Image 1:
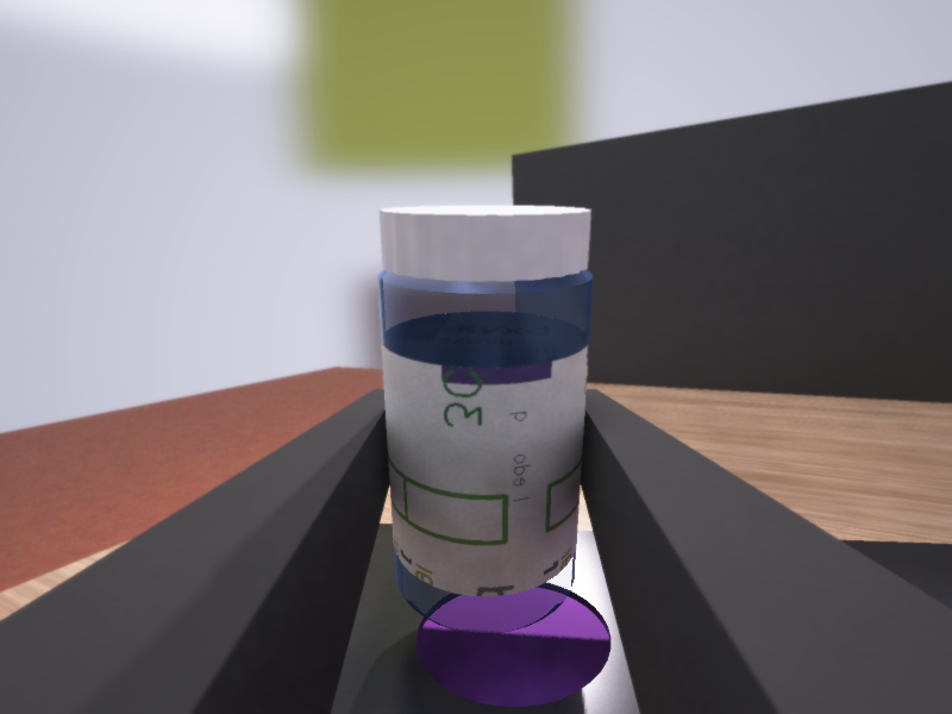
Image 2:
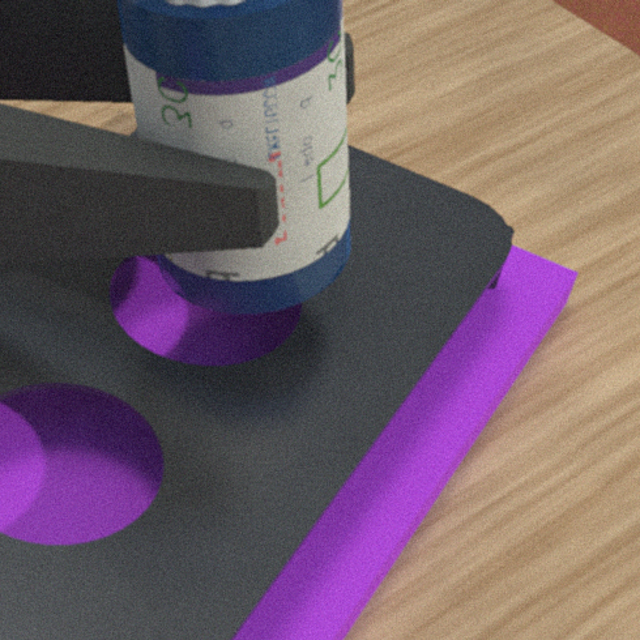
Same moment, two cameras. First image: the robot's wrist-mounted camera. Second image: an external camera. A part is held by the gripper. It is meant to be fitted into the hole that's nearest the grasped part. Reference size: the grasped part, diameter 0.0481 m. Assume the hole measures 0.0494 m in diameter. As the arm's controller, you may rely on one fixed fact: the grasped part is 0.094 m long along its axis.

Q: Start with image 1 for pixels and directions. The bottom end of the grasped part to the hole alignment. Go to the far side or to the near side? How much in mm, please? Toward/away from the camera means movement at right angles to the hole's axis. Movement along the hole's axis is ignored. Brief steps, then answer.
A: Image 1: bottom at (485, 567), hole at (512, 630)
Image 2: bottom at (254, 255), hole at (205, 296)
Let g be the gap along the axis, d the offset away from image 1's camera, and s the offset to the right in image 1
s ≈ -6.7 mm
In image 1 it looks 15.2 mm out along the axis: 0.82 g + 0.57 d + 0.02 s = 15.2
In image 2 it looks 10.8 mm across the axis (right is positive): 0.95 d - 0.31 s = 10.8
Solving: g = 12.3 mm, d = 9.2 mm
Final answer: near side, 9.2 mm

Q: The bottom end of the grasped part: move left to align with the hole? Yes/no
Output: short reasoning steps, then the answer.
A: Bottom at (485, 567), hole at (512, 630)
Gap along the axis ≈ 12.3 mm
Pushed straight in, it lands at (486, 609)
Its miss has a component of 25.0 px left
Scale that way ≈ 3.76 px/mm
Offset = 25.0 / 3.76 = 6.6 mm
Final answer: no

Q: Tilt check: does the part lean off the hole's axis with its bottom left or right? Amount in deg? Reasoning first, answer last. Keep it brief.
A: Bottom at (485, 567)
50 mm back along its center line: (485, 396)
If it were straight, that would be at (478, 386)
The difference has a component of 6.7 px right
At about 3.96 px/mm, that's 6.7 / 3.96 = 1.7 mm
Its back end leans asin(1.7 / 50) = 2° that way, so its bottom points left
Final answer: left, 2°

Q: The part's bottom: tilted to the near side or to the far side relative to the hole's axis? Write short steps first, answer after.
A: If it were straight, the part would be seen about 61° from end-on
It's seen about 50° from end-on
Its back end leans 61 - 50 = 11° to the near side, so its bottom points to the far side
Final answer: far side
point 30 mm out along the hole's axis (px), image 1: (509, 519)
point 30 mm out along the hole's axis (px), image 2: (216, 204)
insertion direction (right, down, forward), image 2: [-0.04, 0.63, 0.78]
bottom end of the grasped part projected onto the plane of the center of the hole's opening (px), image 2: (248, 292)

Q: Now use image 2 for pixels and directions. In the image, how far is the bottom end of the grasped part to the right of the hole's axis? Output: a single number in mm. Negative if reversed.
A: +10.7

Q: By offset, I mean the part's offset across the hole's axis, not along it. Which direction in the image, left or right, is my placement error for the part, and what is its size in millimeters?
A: Right, 10.7 mm
